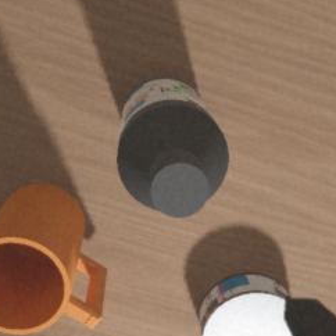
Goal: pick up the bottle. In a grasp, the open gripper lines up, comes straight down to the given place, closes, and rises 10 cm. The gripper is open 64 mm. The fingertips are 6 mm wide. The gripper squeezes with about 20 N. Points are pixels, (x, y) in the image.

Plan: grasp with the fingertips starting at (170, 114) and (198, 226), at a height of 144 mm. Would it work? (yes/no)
yes
